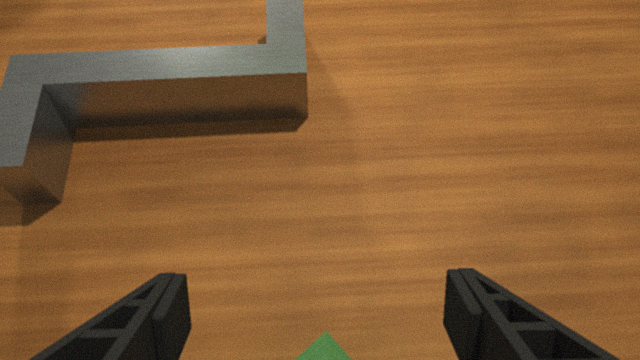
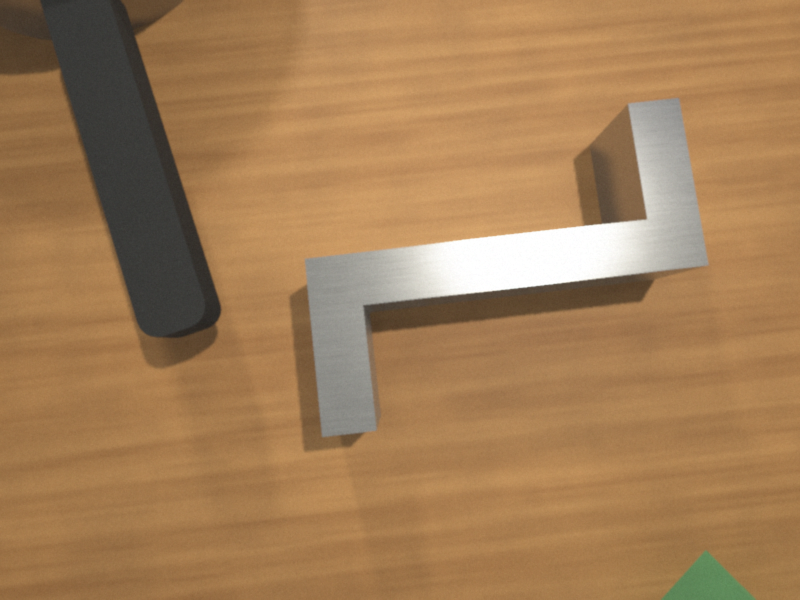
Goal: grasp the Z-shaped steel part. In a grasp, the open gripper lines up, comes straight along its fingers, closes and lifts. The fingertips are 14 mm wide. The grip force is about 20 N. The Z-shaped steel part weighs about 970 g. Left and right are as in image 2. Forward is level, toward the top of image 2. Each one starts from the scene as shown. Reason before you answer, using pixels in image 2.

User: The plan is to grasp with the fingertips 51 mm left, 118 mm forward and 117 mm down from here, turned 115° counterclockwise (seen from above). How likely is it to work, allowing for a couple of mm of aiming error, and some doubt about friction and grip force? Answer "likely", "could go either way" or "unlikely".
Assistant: Open fingertips: (509, 223) and (574, 332)
Their height above the table: -19 mm
Way in: a finger hits the Z-shaped steel part at (677, 98).
Answer: unlikely

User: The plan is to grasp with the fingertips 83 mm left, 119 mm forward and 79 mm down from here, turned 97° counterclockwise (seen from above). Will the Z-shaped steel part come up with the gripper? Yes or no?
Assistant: Open fingertips: (465, 187) and (496, 336)
Their height above the table: 19 mm
Way in: clear.
The fingers overlap it by 28 mm from their tips.
Width at the pads: 17 mm
Once gripped, the pads press on it head-on.
Weight: about 970 g
Center of mass: (496, 270)
The pads can hold that.
Answer: Yes

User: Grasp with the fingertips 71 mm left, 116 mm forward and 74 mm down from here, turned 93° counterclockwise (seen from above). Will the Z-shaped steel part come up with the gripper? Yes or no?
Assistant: Open fingertips: (506, 190) and (530, 345)
Their height above the table: 24 mm
Way in: clear.
The fingers overlap it by 22 mm from their tips.
Width at the pads: 17 mm
Once gripped, the pads press on it head-on.
Weight: about 970 g
Center of mass: (496, 270)
The pads can hold that.
Answer: Yes
